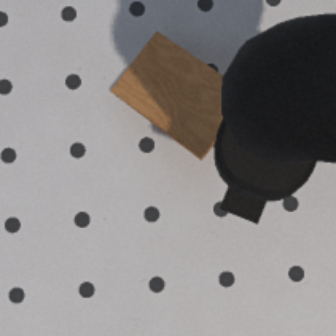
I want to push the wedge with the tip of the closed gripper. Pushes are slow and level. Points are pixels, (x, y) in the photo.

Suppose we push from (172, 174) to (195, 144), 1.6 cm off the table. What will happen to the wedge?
It slides, and turns counterclockwise by about 15° (seen from above).
